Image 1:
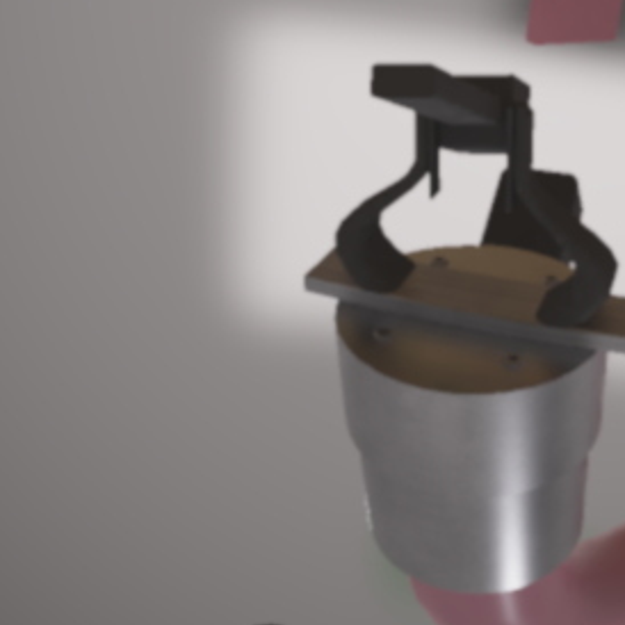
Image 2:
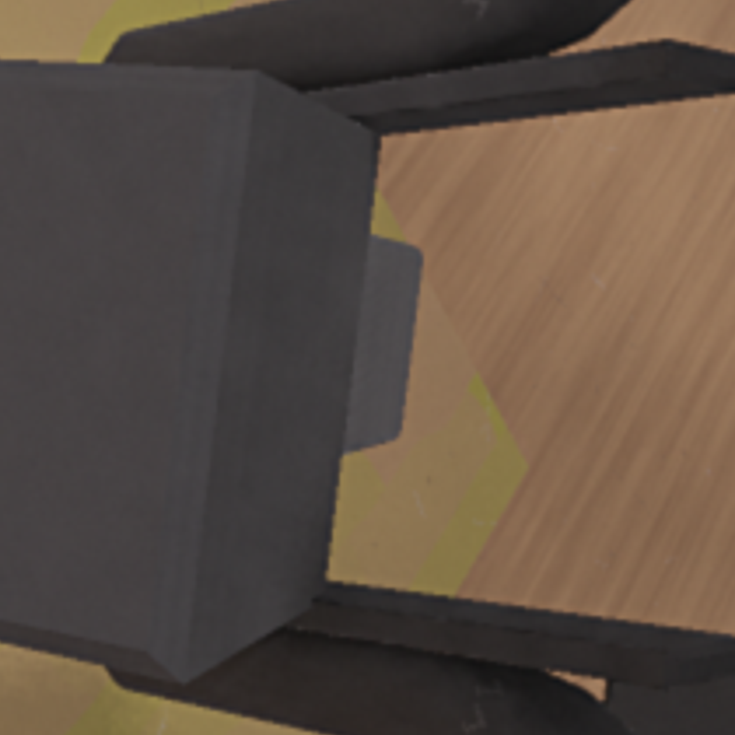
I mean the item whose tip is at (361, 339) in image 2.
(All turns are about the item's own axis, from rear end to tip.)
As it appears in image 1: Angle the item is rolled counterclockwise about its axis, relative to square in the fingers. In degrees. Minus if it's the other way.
7
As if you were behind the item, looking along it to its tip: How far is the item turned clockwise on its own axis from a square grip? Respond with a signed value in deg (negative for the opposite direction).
7
